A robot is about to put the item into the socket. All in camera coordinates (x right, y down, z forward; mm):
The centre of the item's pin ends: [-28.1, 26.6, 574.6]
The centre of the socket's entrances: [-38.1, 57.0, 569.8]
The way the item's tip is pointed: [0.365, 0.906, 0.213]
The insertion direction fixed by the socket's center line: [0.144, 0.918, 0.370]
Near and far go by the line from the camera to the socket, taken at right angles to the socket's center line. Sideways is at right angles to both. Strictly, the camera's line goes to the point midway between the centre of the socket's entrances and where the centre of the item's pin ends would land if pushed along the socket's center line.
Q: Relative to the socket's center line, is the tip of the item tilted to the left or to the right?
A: Right
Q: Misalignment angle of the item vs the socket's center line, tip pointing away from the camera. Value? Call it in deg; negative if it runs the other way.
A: -10
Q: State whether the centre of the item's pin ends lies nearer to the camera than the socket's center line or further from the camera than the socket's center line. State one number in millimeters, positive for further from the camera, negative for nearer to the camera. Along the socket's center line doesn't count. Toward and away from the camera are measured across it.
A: 14
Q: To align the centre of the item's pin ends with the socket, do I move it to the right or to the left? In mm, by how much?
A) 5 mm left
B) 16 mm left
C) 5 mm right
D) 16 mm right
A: B
